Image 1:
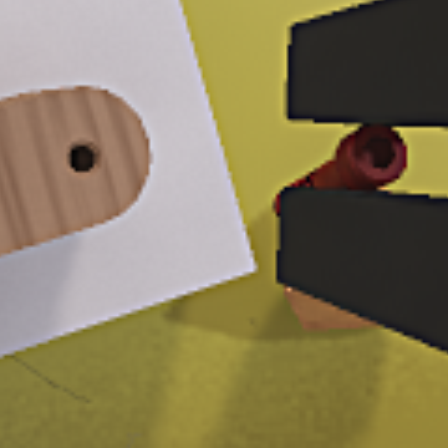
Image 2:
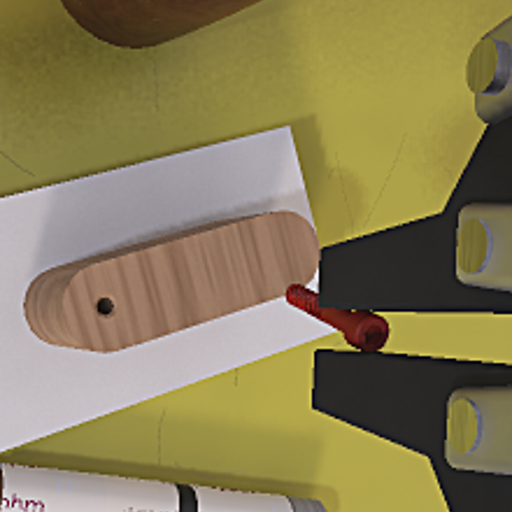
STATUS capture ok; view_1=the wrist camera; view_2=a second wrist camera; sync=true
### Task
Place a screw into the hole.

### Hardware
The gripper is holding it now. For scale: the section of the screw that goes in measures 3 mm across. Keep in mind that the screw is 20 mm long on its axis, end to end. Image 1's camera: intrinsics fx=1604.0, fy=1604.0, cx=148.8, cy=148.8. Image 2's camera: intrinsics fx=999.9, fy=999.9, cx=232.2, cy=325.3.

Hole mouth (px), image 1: [82, 159]
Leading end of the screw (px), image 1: [289, 206]
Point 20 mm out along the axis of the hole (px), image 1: [117, 162]
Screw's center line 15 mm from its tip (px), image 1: [356, 166]
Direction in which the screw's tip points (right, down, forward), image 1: [-0.25, 0.23, 0.94]
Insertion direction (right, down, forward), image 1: [-0.25, -0.02, 0.97]
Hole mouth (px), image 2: [106, 306]
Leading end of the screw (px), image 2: [294, 293]
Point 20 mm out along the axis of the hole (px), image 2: [140, 306]
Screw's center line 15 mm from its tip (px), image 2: [353, 324]
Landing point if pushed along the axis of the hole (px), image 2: [102, 295]
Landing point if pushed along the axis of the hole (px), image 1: [89, 176]
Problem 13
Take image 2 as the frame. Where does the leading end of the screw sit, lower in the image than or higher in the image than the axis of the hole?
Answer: Higher
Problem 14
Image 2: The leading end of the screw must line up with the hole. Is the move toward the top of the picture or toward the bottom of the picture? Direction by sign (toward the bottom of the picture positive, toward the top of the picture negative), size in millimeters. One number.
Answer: +2.2
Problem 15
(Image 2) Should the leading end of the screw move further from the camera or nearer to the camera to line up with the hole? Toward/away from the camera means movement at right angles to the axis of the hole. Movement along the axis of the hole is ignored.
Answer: Further
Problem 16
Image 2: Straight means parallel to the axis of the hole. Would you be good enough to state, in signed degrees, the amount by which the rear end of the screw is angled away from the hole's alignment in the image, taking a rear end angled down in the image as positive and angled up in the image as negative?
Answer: +14°
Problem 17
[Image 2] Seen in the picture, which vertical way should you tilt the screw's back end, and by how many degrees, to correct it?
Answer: Up, 14°
